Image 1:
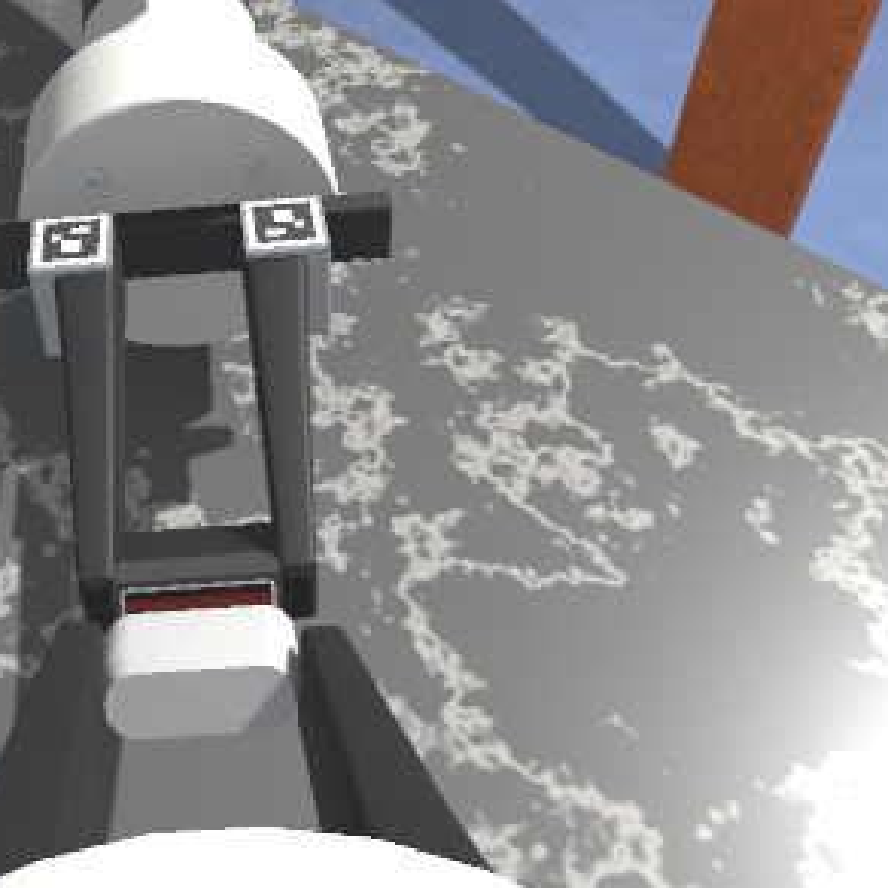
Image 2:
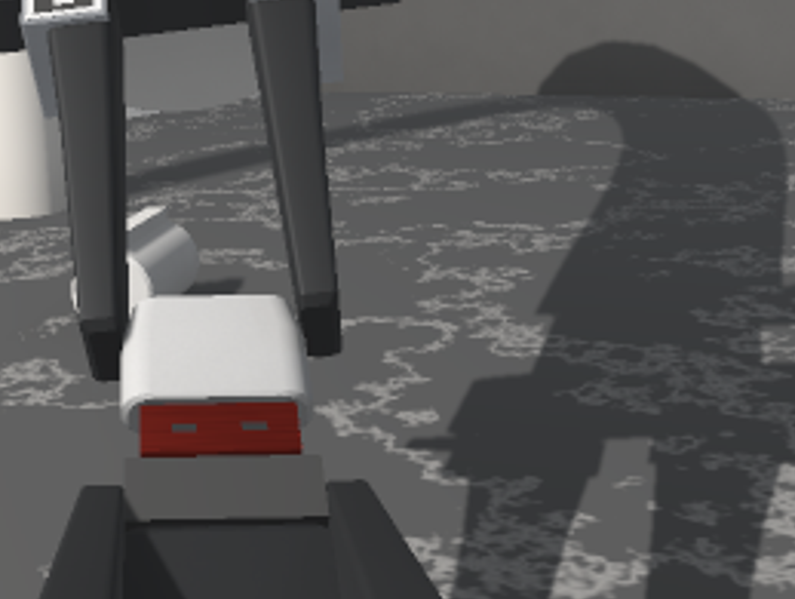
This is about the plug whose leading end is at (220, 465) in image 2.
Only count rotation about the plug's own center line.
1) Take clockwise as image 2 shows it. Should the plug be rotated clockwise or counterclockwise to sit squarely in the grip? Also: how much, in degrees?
counterclockwise, 6 deg
